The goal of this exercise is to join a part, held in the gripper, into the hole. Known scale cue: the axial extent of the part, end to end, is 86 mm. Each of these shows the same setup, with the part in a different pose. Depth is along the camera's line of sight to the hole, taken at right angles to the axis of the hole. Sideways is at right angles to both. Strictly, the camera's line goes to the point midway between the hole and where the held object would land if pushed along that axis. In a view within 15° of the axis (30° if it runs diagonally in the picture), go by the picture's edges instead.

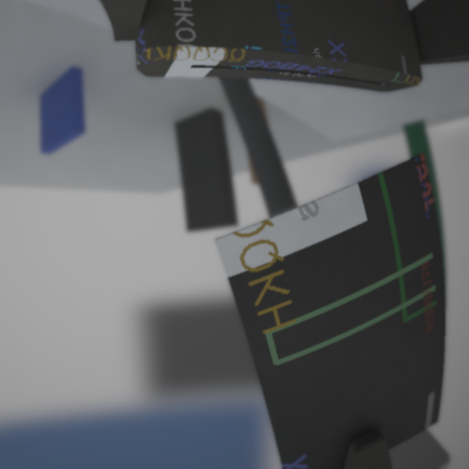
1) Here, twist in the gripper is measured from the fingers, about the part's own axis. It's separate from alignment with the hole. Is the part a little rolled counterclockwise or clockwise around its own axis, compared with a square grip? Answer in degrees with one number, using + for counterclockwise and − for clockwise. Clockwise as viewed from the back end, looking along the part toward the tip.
0

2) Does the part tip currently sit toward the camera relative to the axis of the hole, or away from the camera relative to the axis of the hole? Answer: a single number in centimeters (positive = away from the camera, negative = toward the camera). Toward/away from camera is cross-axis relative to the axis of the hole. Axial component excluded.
-0.58

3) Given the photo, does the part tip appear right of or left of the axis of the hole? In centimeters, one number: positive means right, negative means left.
0.40

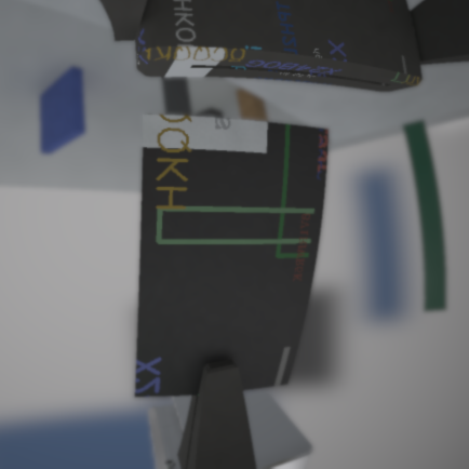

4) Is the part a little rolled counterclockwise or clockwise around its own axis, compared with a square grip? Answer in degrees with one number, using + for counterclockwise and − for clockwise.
1

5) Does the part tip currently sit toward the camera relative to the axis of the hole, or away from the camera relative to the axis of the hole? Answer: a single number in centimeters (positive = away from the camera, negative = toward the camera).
1.21

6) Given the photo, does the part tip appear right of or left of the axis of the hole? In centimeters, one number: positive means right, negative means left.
-1.67

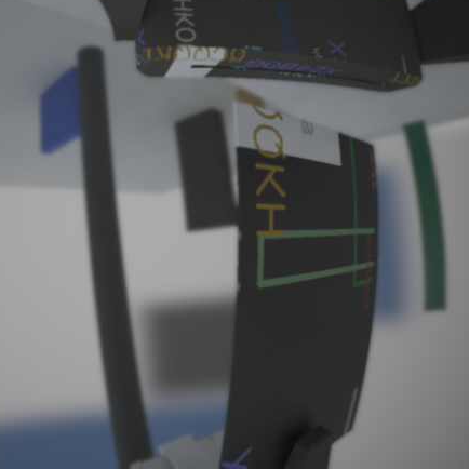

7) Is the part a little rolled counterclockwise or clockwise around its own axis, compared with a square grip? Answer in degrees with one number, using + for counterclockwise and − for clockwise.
0

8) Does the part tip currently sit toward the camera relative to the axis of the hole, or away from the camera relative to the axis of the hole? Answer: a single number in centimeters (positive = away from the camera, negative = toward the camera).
0.25

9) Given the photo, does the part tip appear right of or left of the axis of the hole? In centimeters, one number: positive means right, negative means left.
0.22

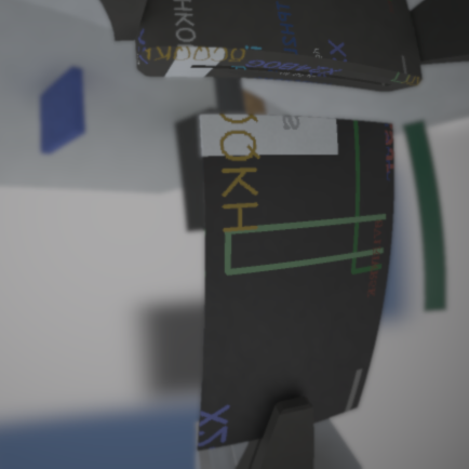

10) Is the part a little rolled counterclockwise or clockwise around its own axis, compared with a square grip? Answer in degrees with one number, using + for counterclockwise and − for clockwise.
-7

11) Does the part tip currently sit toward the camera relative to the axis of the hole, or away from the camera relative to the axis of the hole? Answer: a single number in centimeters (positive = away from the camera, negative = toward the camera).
0.04

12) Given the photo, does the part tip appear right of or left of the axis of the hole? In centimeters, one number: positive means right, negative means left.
0.03

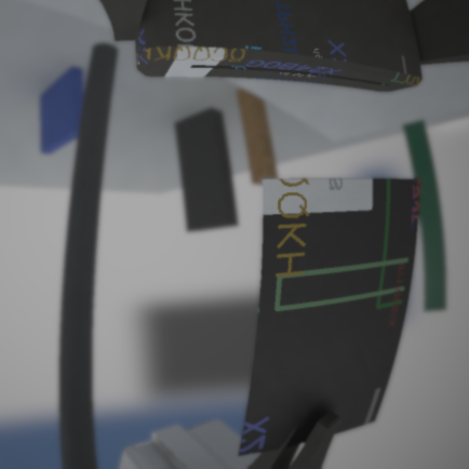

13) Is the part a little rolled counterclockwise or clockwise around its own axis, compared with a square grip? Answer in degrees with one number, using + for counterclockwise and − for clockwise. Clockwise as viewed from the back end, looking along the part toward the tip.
30

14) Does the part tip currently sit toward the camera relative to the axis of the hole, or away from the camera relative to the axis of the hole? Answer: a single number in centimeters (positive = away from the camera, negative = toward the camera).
1.58

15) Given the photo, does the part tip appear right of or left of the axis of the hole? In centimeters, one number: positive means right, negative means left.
1.01

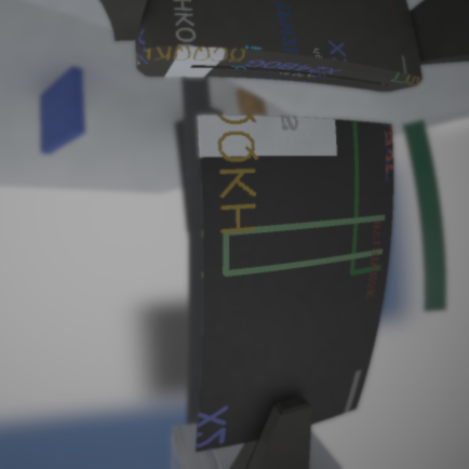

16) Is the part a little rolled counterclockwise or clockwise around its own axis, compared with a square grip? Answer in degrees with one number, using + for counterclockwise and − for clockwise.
0

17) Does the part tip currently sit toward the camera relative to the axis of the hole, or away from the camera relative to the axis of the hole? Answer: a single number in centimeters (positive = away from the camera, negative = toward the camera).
0.00

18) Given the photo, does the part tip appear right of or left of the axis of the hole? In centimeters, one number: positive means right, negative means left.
0.00

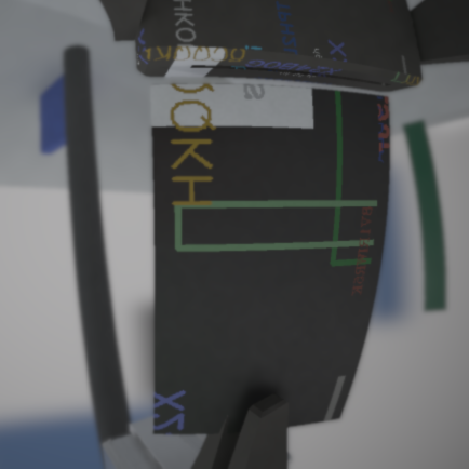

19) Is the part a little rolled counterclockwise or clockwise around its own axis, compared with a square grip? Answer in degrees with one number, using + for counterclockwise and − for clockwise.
31

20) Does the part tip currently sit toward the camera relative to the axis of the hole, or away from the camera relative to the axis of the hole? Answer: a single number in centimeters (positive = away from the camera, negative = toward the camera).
-0.89

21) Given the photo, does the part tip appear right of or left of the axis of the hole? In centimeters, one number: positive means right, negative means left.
-0.58

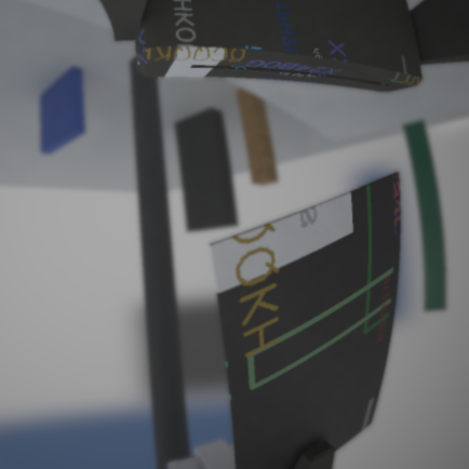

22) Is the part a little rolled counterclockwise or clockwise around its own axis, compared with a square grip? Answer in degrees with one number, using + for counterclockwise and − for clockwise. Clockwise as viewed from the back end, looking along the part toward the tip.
0

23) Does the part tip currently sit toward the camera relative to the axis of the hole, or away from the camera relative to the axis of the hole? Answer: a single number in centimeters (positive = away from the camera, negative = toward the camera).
-1.21

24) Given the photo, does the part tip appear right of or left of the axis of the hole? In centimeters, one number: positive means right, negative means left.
0.31
